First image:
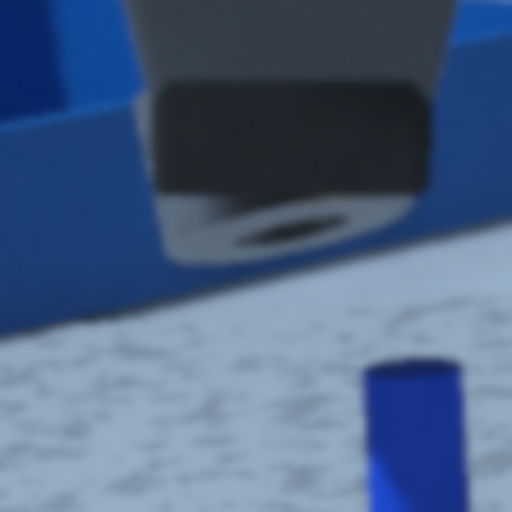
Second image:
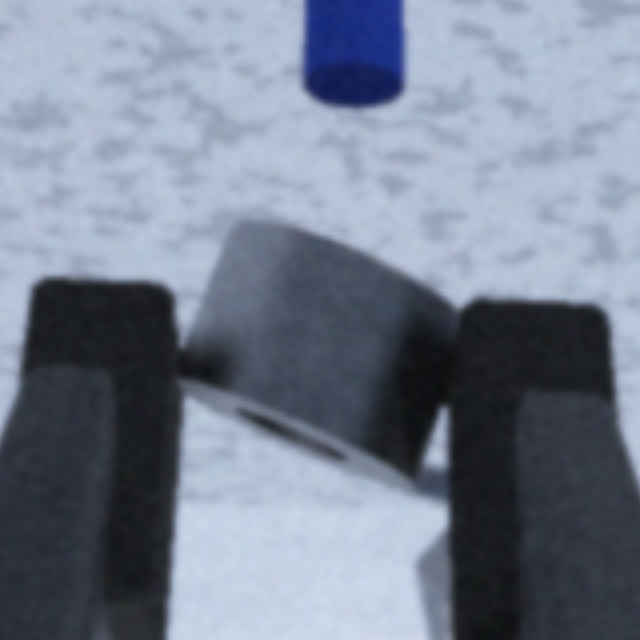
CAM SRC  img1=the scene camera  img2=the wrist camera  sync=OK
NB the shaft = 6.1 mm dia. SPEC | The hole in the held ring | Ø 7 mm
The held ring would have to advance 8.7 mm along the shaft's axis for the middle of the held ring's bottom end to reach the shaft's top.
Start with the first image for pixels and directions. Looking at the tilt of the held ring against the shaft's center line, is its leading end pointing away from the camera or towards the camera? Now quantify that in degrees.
20 degrees towards
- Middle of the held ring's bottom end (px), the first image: (291, 231)
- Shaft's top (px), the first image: (412, 367)
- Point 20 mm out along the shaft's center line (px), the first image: (393, 36)
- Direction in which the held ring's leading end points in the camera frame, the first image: [0.22, 0.96, -0.15]
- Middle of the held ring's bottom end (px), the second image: (349, 272)
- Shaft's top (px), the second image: (353, 86)
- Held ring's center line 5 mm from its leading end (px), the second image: (319, 355)
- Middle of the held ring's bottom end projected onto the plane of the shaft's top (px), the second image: (350, 134)
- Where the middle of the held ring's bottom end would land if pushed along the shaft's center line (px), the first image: (300, 373)
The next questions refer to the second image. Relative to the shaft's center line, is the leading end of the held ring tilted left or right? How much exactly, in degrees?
20 degrees right
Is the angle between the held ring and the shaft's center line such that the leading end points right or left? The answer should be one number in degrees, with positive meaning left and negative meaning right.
-20
